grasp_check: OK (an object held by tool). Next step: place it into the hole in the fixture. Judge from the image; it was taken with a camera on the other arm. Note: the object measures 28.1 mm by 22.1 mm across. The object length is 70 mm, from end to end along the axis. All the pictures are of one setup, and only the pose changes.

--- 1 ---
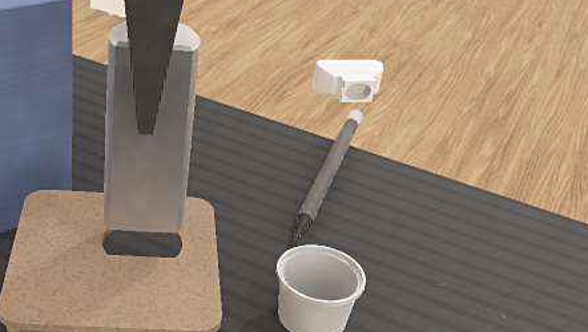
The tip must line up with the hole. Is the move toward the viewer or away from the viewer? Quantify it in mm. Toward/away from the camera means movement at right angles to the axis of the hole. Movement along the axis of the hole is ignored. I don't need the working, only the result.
0 mm
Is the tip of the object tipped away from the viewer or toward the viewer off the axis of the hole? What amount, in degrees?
0°

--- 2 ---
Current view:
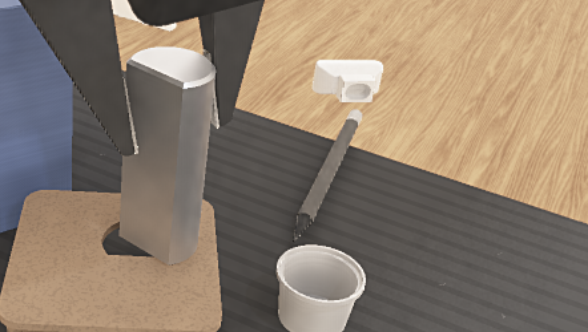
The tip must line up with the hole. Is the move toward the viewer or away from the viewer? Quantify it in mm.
0 mm
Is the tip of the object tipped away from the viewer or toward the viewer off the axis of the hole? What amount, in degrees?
0°

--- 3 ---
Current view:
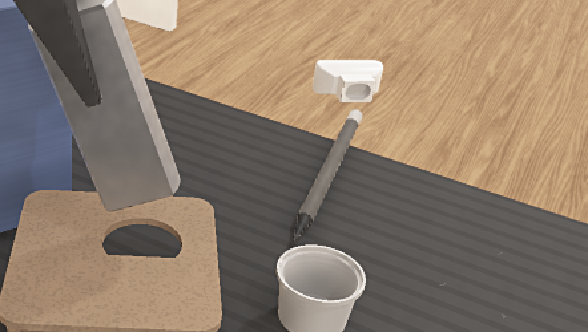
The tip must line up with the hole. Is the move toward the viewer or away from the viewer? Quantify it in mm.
Toward, 3 mm
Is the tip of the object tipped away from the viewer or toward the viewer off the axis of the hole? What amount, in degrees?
Toward, 3°

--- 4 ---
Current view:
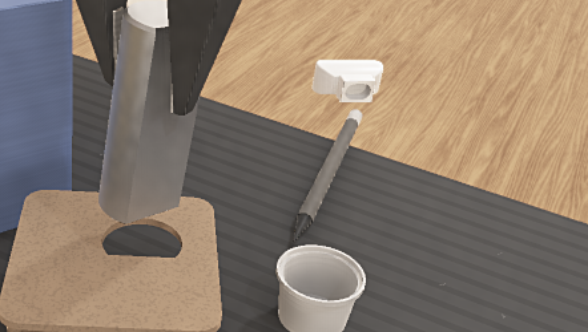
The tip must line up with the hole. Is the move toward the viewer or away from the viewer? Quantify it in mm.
Toward, 1 mm
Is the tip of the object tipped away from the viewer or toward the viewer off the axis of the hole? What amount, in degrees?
Toward, 2°
